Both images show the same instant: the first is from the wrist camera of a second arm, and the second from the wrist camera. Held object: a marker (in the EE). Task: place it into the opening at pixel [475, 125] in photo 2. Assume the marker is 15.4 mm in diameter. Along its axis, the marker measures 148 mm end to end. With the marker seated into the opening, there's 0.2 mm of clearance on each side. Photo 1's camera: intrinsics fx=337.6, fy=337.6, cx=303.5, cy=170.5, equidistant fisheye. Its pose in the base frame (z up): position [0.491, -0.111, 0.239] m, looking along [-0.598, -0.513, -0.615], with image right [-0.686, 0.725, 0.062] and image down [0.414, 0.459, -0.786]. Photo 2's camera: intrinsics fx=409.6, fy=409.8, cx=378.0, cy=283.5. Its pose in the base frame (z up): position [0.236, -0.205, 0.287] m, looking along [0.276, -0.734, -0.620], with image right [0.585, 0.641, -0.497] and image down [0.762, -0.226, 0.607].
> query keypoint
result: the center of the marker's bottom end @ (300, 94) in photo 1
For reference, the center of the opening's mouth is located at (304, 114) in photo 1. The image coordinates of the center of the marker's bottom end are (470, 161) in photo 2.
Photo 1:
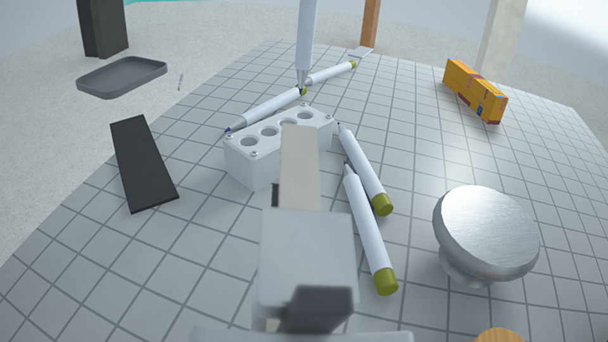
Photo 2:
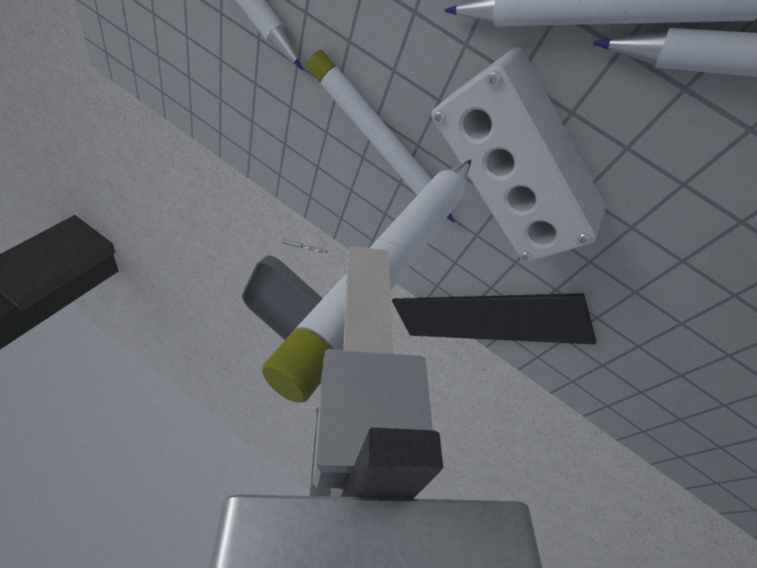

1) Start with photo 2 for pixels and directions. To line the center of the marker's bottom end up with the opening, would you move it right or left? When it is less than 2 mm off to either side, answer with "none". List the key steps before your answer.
Leading end at (470, 161), opening at (475, 125)
Gap along the axis ≈ 26.5 mm
Pushed straight in, it lands at (487, 140)
Its miss has a component of 14.2 px right
Scale that way ≈ 1.83 px/mm
Offset = 14.2 / 1.83 = 7.8 mm
Answer: left
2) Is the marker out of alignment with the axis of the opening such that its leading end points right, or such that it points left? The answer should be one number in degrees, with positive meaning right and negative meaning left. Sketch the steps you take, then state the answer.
Leading end at (470, 161)
50 mm back along its center line: (429, 209)
If it were straight, that would be at (427, 210)
The difference has a component of 1.9 px right
At about 2.27 px/mm, that's 1.9 / 2.27 = 0.8 mm
Its back end leans asin(0.8 / 50) = 1° that way, so its leading end points left
Answer: -1
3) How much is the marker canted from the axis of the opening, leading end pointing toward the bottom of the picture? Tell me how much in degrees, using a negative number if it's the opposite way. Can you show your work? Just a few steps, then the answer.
Leading end at (470, 161)
50 mm back along its center line: (429, 209)
If it were straight, that would be at (427, 210)
The difference has a component of 2.1 px toward the top of the picture
At about 2.01 px/mm, that's 2.1 / 2.01 = 1.0 mm
Its back end leans asin(1.0 / 50) = 1° that way, so its leading end points toward the bottom of the picture
Answer: +1
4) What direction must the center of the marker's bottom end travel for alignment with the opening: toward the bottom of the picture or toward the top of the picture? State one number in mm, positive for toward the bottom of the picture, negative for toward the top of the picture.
-6.2
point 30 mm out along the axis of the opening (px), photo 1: (306, 87)
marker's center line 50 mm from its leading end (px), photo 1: (304, 45)
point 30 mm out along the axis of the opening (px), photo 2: (454, 148)
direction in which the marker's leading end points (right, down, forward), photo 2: [0.48, -0.60, 0.64]
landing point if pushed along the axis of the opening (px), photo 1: (298, 118)
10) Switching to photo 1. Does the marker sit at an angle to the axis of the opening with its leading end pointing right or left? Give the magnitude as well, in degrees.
left, 1 degree
